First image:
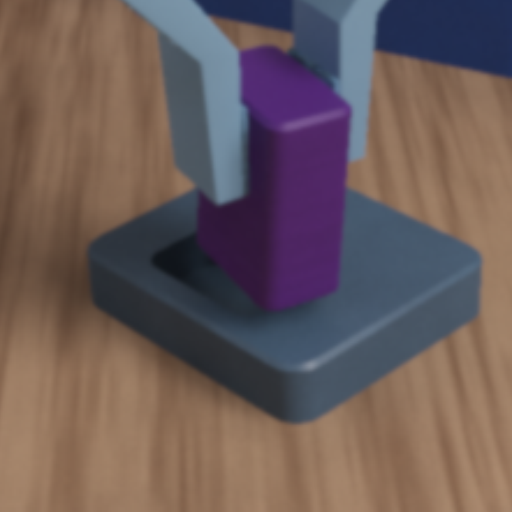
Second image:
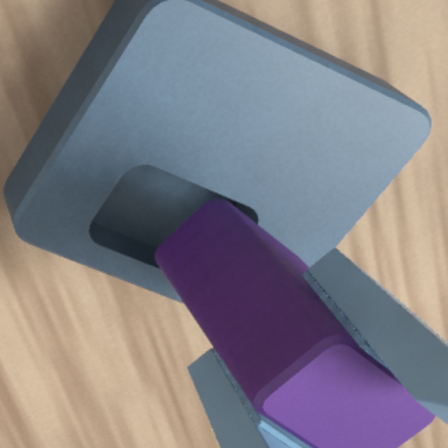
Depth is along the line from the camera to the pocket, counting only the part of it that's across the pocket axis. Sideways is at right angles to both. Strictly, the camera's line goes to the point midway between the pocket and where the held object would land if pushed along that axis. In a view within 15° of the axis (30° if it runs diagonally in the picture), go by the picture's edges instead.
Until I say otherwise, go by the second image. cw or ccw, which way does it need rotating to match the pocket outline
ccw

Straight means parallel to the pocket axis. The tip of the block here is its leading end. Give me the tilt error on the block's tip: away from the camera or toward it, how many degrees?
Toward the camera, 3°

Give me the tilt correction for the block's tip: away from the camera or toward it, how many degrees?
Away from the camera, 3°

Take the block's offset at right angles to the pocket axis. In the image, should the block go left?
Yes

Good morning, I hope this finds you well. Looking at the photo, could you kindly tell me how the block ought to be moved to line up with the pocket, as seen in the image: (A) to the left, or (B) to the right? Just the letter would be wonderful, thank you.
A

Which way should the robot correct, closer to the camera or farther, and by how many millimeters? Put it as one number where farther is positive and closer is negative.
-8.2 mm

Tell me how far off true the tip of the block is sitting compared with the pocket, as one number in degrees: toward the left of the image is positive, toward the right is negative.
3°

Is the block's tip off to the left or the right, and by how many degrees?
The left, 3°

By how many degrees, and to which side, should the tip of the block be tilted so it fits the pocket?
3° to the right
